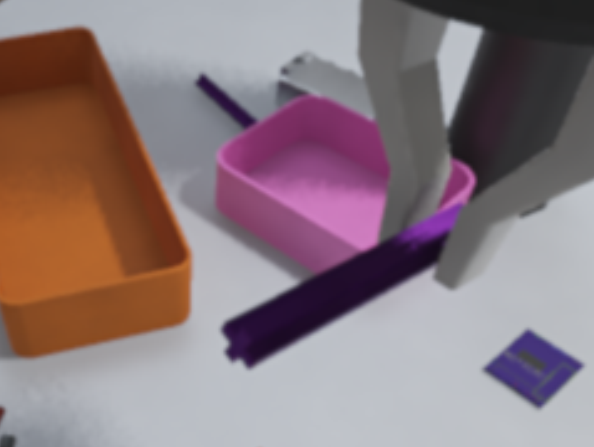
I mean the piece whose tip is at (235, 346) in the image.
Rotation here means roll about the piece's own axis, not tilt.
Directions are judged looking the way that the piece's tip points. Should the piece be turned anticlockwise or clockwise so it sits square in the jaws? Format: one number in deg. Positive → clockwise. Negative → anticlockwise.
23

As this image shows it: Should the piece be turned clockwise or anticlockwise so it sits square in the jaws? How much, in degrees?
Anticlockwise, 23 deg

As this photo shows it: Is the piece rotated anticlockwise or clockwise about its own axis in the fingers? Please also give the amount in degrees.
Clockwise, 23 deg

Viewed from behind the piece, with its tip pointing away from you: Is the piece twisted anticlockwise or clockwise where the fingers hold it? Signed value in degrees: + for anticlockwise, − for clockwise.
23
